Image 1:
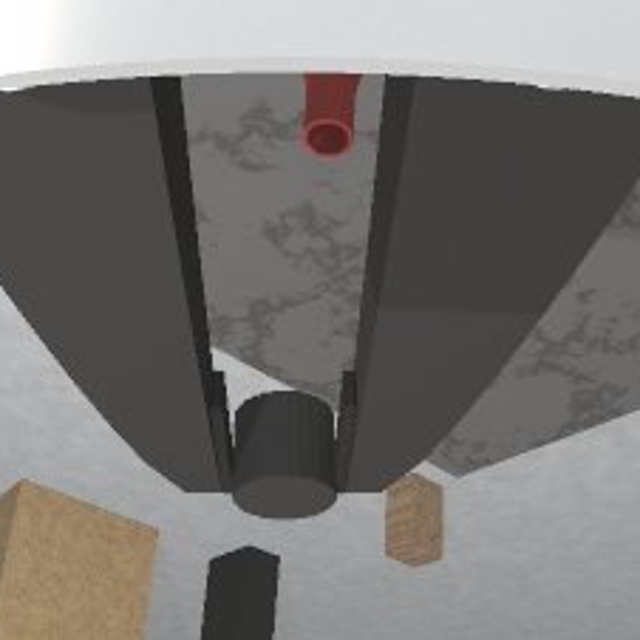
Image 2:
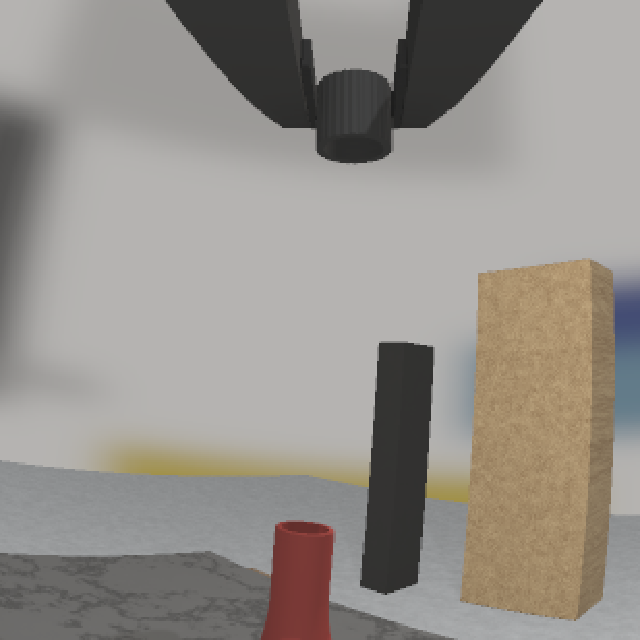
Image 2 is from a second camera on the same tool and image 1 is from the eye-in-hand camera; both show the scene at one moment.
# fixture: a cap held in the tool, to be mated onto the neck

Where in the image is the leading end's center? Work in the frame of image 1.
(284, 416)
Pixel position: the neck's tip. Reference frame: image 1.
(327, 139)
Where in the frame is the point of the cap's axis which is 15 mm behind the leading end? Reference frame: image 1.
(284, 489)
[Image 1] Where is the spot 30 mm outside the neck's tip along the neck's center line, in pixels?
(322, 219)
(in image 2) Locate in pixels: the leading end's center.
(354, 149)
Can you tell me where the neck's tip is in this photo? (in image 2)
(305, 527)
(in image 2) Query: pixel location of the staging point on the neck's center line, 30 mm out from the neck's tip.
(315, 402)
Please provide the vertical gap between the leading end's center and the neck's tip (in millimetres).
89.5 mm
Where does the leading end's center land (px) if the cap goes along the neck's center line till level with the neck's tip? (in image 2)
(322, 537)
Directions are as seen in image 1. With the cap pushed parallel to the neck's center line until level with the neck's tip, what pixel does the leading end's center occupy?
(311, 113)
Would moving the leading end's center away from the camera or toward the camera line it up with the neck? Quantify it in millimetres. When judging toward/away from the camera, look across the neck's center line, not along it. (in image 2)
away, 8.5 mm
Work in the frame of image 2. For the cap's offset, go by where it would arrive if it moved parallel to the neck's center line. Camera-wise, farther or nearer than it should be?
Nearer
